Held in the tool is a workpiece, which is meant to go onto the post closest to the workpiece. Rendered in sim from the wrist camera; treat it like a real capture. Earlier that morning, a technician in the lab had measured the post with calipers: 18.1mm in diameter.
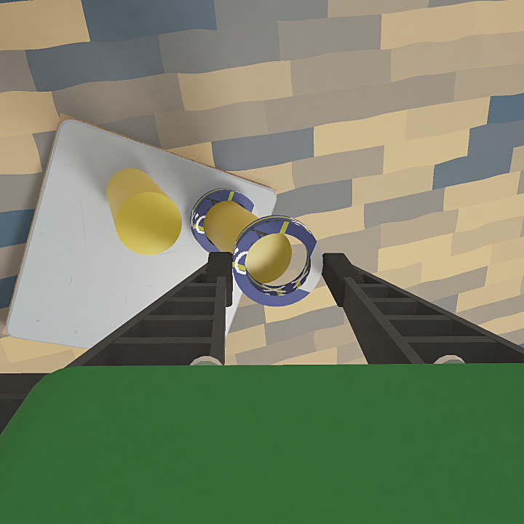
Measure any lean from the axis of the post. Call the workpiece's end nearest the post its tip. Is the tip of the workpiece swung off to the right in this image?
Yes.

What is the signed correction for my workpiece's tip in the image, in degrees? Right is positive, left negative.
-16.8°

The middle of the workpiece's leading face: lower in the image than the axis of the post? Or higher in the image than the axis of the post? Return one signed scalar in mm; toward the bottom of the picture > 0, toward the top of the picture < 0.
-0.9

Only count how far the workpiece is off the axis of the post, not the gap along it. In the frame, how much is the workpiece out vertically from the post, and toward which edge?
0.9 mm, toward the top edge
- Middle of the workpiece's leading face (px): (275, 256)
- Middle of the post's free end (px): (265, 256)
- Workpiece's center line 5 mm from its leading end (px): (277, 262)
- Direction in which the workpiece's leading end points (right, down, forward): [-0.06, -0.33, 0.94]
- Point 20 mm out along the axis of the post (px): (291, 278)
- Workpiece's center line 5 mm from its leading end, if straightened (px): (281, 261)
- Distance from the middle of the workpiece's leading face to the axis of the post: 2.1 mm
